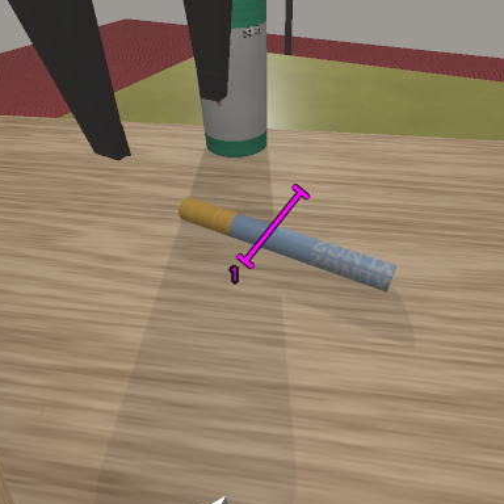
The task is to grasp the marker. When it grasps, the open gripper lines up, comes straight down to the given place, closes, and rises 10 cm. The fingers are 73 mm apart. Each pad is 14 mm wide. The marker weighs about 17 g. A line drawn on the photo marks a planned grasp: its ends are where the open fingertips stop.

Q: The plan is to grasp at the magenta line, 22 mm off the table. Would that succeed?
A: No.
